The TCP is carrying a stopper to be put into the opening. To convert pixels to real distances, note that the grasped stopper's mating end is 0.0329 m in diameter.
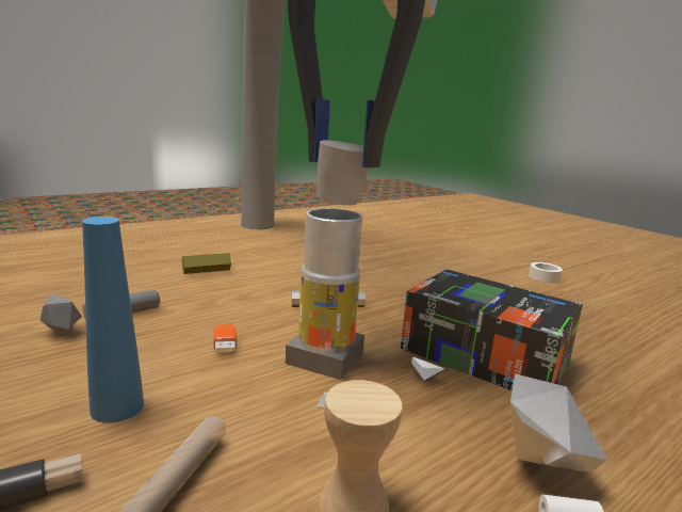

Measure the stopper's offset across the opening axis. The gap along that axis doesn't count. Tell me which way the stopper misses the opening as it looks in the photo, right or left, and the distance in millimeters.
Right, 1.6 millimeters
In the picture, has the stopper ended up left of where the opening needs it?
No
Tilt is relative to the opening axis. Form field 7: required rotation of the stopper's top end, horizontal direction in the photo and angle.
Left, 6°
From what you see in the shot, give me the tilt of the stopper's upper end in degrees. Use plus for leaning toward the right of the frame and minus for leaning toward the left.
6°
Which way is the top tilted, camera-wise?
Toward the camera.
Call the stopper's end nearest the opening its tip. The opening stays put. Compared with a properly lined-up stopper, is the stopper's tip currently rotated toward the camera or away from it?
The tip is rotated 4° away from the camera.
